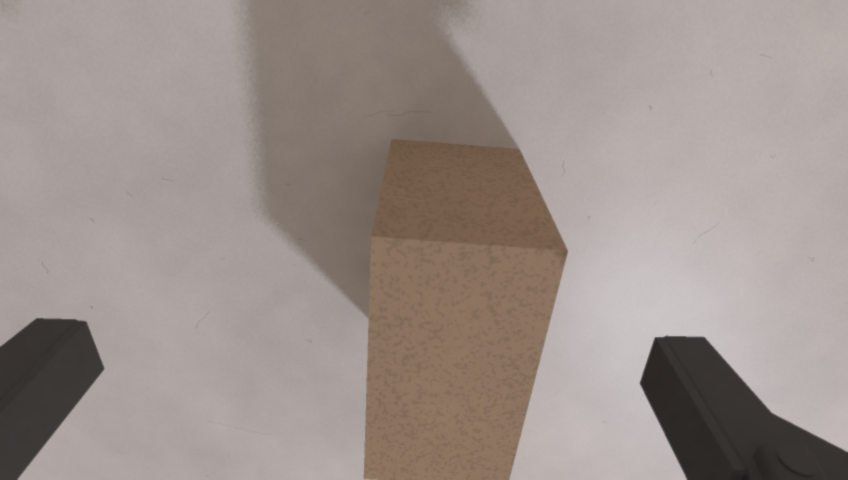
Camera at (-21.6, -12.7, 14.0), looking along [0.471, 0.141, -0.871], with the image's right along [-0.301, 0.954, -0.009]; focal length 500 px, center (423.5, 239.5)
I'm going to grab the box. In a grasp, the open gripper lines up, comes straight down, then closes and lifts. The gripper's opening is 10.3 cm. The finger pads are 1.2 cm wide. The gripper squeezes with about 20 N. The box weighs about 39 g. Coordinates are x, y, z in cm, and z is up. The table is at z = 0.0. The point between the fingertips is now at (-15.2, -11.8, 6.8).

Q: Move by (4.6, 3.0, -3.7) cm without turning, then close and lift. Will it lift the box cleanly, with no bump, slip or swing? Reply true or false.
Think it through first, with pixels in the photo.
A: Open fingertips: (272, 397) and (612, 407)
Their height above the table: 3.2 cm
Way in: clear.
The fingers overlap it by 2.6 cm from their tips.
Width at the pads: 3.6 cm
Once gripped, the pads press on it head-on.
Weight: about 39 g
Center of mass: (446, 303), 3.4 cm horizontally from the middle of where it's gripped
The pads can hold that.
Answer: true

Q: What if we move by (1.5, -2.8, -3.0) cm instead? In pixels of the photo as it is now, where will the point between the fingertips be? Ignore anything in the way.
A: (260, 283)

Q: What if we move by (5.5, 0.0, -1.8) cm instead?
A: (328, 451)

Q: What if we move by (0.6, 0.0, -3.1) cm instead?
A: (379, 282)

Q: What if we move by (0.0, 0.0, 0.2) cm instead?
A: (371, 359)
